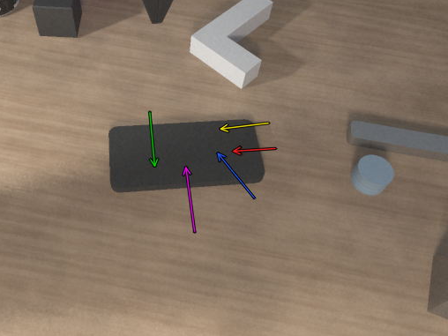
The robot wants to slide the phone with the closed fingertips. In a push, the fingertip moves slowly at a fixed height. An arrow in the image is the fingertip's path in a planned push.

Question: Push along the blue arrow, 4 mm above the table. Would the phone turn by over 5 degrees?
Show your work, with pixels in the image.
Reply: The push goes from (254, 198) to (218, 153).
In the image, it goes mostly up.
The center of mass is at (185, 154).
The push's line passes right of the center of mass.
Pushing up, right of the center of mass, turns it counterclockwise.
Answer: Yes.
